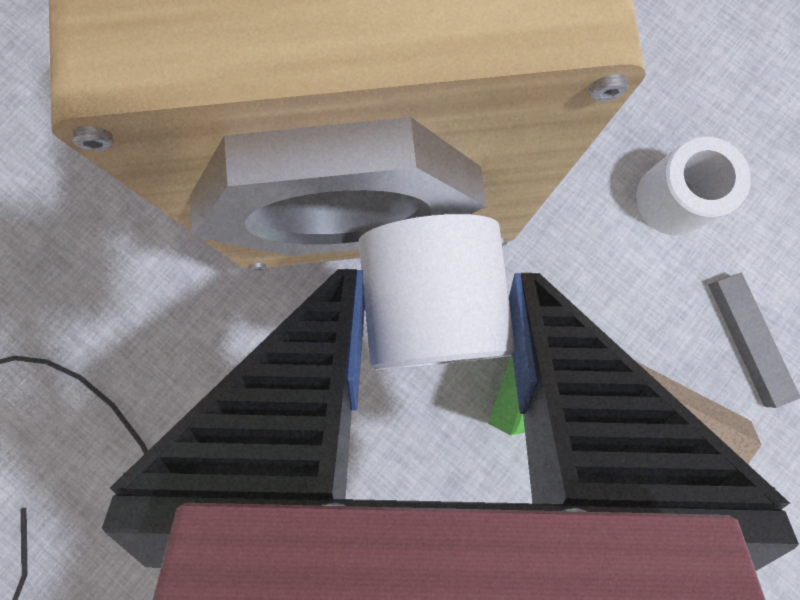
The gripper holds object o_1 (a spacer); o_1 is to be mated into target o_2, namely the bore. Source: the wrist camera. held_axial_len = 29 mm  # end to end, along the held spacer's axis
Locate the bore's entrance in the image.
[339, 221]
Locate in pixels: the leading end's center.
[428, 235]
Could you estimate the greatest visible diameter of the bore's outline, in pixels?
166 px
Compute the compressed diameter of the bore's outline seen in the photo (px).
47 px
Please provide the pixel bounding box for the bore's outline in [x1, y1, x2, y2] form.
[255, 194, 420, 242]
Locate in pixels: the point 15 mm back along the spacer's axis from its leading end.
[435, 299]
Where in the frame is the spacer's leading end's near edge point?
[432, 215]
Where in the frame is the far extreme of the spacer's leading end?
[425, 250]
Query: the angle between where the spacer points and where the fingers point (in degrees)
32.7 deg
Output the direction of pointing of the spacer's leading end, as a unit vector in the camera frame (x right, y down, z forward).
[-0.10, -0.99, 0.14]
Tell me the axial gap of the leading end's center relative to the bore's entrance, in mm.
1.4 mm
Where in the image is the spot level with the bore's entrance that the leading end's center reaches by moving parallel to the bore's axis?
[427, 229]
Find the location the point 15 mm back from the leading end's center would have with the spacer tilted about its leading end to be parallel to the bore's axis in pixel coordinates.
[435, 299]
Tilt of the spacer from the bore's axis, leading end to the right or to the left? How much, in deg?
0.0 deg
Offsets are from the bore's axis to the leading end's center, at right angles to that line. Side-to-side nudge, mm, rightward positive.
-19.0 mm
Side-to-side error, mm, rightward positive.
19.0 mm
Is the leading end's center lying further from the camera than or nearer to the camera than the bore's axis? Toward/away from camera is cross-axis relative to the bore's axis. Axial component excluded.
Further
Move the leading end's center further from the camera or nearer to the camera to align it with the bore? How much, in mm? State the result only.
Nearer, 13.9 mm
